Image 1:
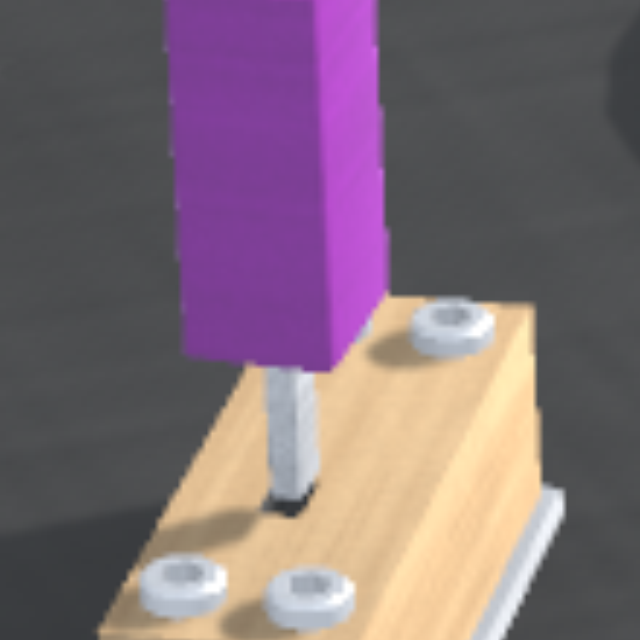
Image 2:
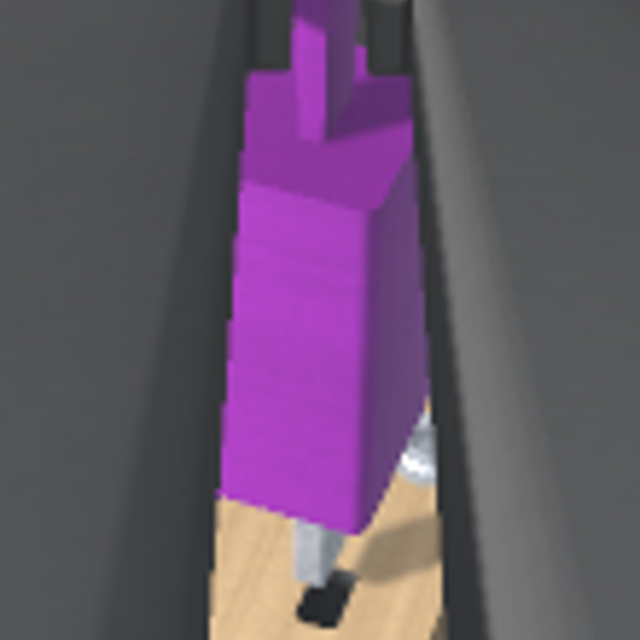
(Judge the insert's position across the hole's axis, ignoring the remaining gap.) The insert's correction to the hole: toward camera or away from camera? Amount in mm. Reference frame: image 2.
Toward camera, 1.6 mm.

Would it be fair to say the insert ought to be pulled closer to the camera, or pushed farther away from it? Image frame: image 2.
pulled
